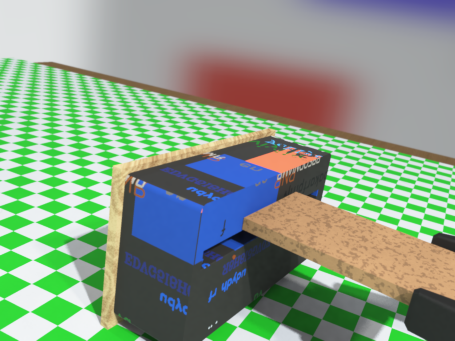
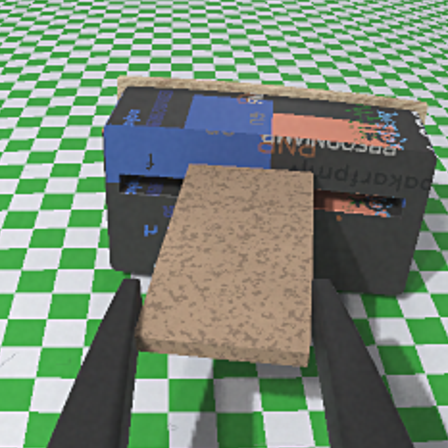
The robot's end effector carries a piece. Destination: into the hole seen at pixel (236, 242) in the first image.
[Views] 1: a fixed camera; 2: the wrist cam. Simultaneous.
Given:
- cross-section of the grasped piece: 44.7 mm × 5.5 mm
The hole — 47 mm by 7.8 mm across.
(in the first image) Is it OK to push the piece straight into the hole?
No. Turn the piece 2° clockwise, as seen from its tail end. Move the piece 19 mm down in the image and 18 mm closer to the camera. Then push it straight in.
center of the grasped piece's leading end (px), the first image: (270, 208)
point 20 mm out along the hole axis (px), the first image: (277, 260)
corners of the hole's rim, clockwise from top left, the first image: (203, 251), (265, 218), (262, 234), (201, 269)
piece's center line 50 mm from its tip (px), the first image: (376, 252)
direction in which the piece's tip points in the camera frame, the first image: [-0.80, -0.31, 0.52]
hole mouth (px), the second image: (182, 187)
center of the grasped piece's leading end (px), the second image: (251, 174)
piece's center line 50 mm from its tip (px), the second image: (237, 256)
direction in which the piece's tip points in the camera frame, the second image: [0.13, -0.64, 0.75]
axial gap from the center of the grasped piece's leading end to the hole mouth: 1 mm
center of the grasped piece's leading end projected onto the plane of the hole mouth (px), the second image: (251, 172)
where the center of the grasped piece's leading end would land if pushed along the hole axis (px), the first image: (268, 208)
